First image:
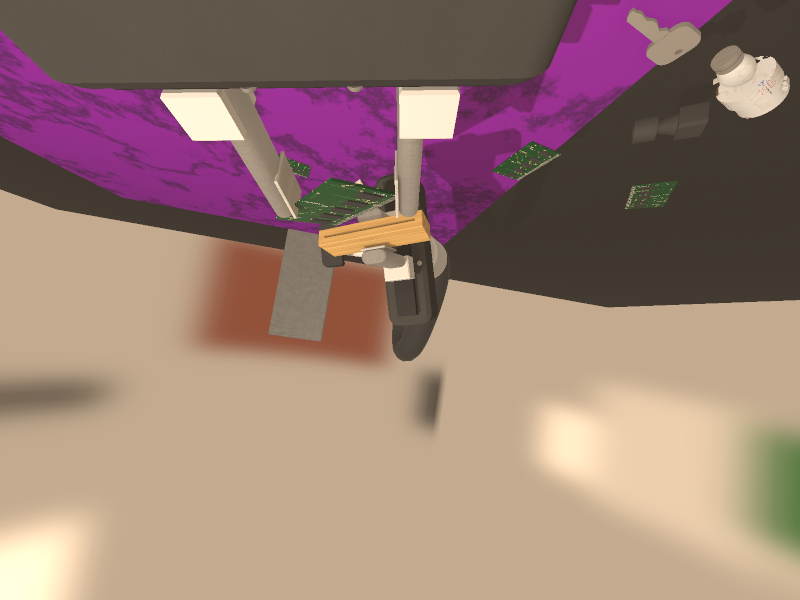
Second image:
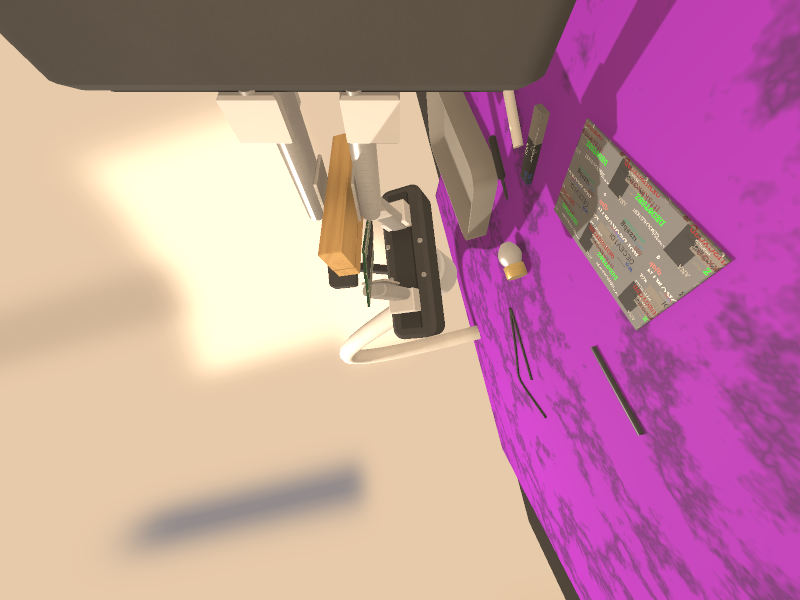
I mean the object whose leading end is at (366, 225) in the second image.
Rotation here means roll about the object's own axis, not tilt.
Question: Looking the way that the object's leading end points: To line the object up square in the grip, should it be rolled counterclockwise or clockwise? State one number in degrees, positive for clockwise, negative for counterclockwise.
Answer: 6
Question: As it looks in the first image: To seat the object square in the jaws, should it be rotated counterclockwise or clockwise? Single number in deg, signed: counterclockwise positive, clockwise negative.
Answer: -6
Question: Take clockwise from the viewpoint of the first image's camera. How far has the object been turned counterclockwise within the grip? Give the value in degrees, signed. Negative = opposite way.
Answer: 6
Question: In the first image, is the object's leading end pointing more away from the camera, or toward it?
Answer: Away
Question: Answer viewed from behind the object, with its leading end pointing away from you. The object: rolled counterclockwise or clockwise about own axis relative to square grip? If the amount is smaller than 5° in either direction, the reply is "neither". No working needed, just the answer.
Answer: Counterclockwise
